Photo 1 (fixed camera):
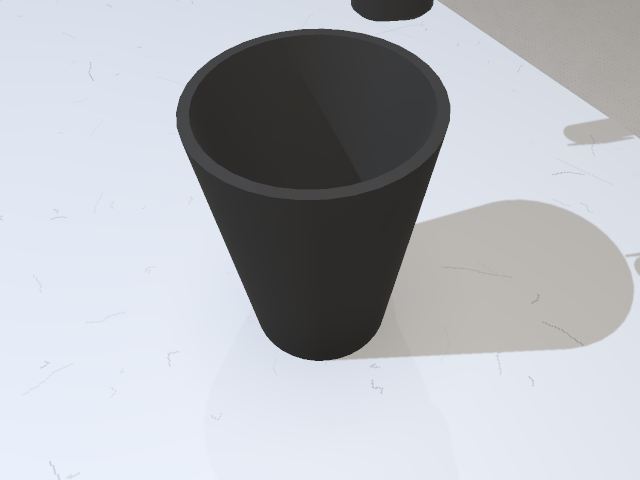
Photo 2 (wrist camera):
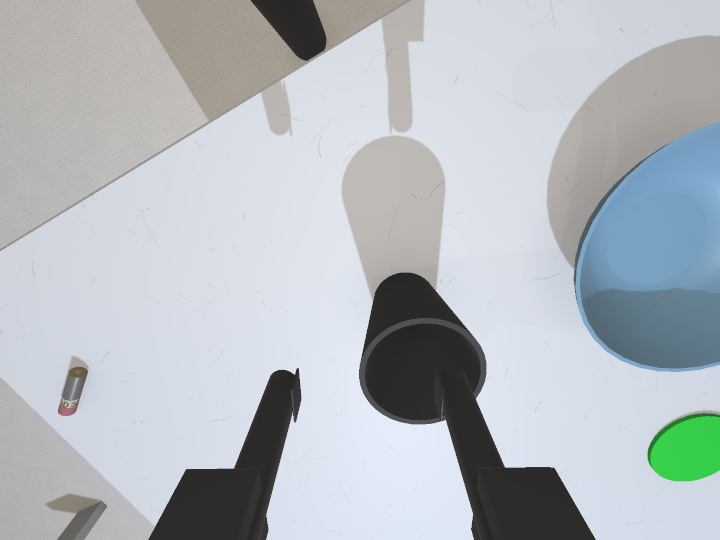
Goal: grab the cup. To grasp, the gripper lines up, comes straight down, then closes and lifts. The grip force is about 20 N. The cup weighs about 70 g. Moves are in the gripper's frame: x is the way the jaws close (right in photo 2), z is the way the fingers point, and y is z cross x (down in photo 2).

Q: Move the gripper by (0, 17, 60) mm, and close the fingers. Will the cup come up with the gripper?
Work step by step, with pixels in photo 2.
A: Open fingertips: (317, 346) and (417, 345)
Their height above the table: 73 mm
Way in: clear.
The fingers overlap it by 29 mm from their tips.
Width at the pads: 7 mm
Once gripped, the pads press on it about 10° from head-on.
Weight: about 70 g
Center of mass: (411, 329), 34 mm horizontally from the middle of where it's gripped
The pads can hold that.
Answer: Yes.

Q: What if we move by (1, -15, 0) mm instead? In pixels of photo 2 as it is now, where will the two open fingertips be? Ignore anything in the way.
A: (300, 358) and (438, 356)

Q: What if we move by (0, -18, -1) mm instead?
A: (297, 355) and (437, 353)

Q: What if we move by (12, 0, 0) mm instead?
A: (324, 383) and (459, 382)

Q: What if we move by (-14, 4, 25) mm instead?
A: (283, 360) and (401, 359)

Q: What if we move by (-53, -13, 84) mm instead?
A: (245, 292) and (339, 291)

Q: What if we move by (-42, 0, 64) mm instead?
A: (253, 322) and (353, 321)

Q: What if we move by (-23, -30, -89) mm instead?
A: (130, 520) and (411, 520)

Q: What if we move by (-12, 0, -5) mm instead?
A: (273, 390) and (411, 389)
